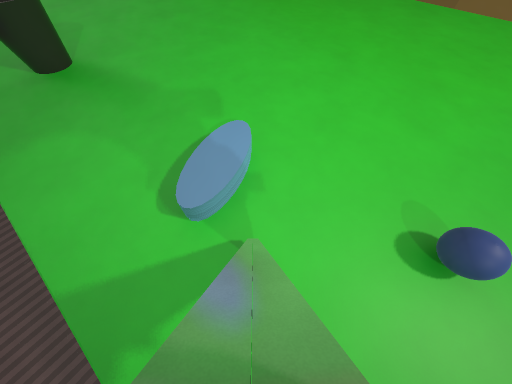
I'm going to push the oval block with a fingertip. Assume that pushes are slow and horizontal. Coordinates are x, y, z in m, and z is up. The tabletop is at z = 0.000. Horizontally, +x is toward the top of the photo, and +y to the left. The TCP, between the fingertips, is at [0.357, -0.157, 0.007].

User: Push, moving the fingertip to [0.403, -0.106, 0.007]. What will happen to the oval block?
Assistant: It slides, and turns clockwise by about 20° (seen from above).
